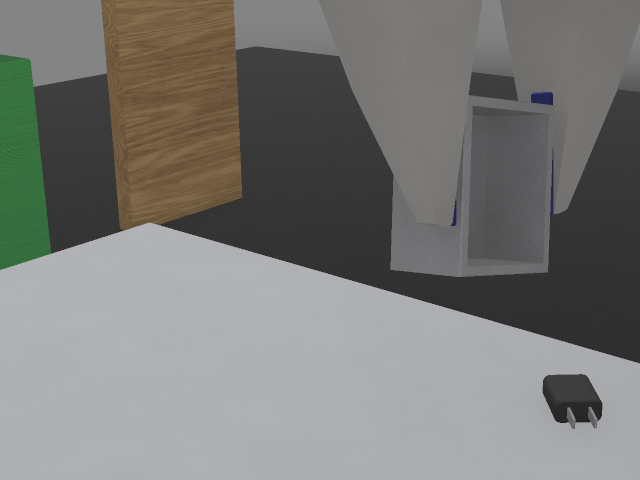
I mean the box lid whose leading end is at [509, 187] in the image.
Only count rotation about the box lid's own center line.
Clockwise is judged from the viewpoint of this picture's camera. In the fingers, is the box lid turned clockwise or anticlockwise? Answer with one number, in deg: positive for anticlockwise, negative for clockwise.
-4
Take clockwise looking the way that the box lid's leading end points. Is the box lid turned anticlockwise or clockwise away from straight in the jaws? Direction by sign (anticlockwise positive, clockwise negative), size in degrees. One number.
4
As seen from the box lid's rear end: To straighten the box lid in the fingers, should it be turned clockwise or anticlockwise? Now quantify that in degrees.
4 deg clockwise
